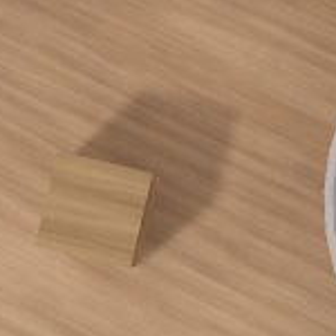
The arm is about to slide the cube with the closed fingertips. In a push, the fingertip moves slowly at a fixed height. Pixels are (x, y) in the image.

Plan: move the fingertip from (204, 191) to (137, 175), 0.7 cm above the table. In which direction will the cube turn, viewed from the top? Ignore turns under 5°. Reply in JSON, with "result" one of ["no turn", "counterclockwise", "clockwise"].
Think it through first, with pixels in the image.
In the image, it goes mostly left.
The center of mass is at (99, 210).
The push's line passes above the center of mass.
Pushing left, above the center of mass, turns it counterclockwise.
Answer: {"result": "counterclockwise"}
